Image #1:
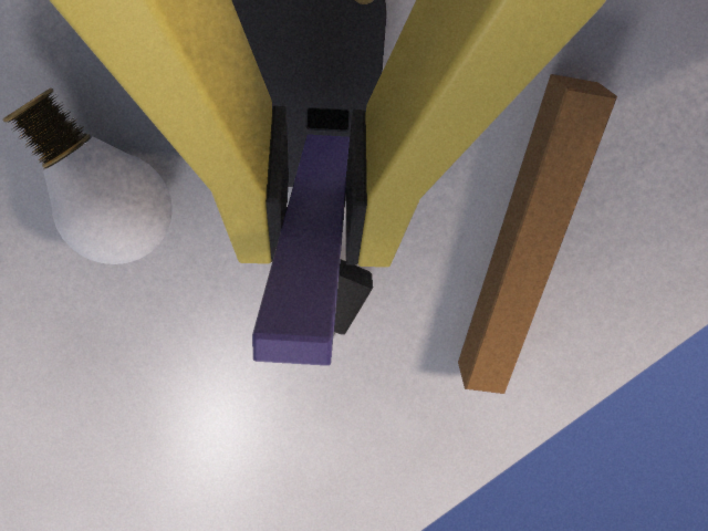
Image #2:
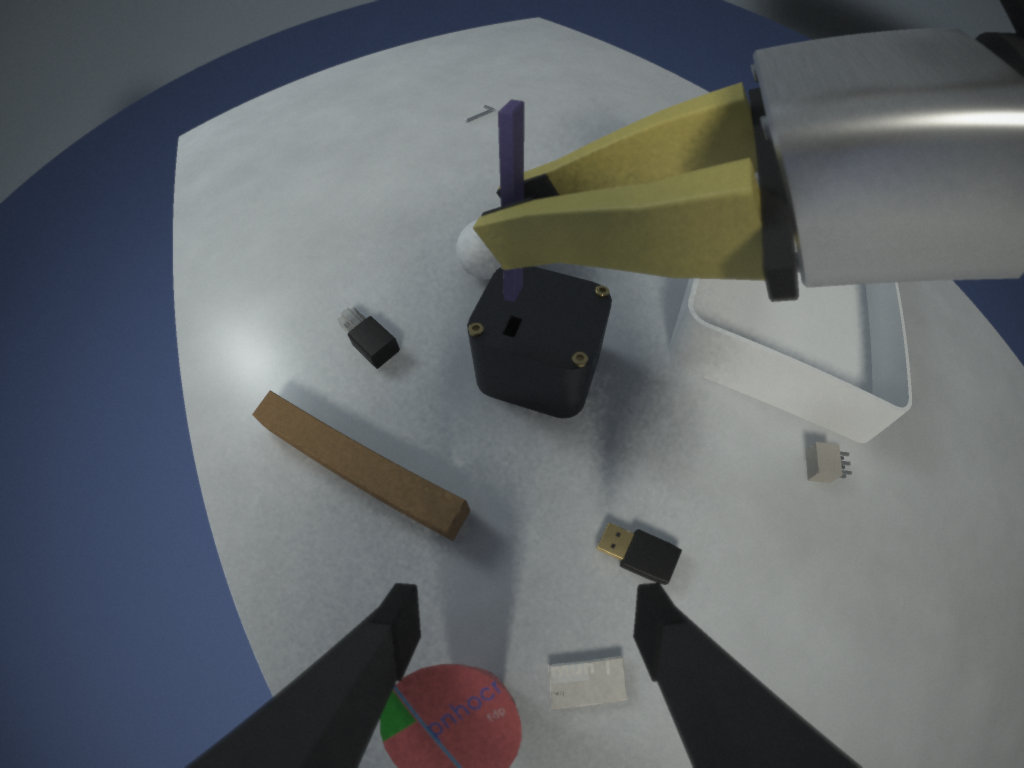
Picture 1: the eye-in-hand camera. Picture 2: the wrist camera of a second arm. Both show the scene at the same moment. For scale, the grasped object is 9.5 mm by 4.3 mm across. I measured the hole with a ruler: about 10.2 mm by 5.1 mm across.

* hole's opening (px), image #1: x=327, y=119
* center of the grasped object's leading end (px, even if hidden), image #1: x=328, y=144
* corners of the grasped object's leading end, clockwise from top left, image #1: x=309, y=135, x=348, y=138, x=347, y=153, x=308, y=150
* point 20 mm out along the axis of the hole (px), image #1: x=326, y=147
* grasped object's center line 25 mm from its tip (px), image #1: x=320, y=189
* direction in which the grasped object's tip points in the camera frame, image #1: [0.02, -0.50, 0.87]
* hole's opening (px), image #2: x=512, y=326
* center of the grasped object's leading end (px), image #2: x=513, y=293
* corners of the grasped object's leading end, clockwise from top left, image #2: x=513, y=284, x=521, y=286, x=513, y=302, x=505, y=299
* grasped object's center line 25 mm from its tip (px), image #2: x=513, y=241
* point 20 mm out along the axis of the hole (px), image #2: x=511, y=293
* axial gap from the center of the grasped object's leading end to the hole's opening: 21 mm
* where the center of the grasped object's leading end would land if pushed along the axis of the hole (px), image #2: x=514, y=327
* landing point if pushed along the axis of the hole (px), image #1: x=329, y=115
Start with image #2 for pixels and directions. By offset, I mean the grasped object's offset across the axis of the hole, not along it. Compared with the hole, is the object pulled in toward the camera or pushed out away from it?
Pulled in
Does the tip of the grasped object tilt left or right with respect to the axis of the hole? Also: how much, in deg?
0.8° left
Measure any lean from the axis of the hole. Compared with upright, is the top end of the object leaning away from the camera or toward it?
away
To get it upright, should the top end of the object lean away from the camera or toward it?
toward
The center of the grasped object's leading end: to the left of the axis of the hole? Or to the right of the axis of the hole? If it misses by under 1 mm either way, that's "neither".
neither
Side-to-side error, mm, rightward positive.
1 mm
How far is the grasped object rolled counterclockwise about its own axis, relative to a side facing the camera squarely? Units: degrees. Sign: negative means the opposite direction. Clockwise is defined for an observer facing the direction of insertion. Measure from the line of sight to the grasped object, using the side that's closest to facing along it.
-20.4
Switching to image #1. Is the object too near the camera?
Yes
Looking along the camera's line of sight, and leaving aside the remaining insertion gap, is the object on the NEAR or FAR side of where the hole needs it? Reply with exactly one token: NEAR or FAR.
NEAR
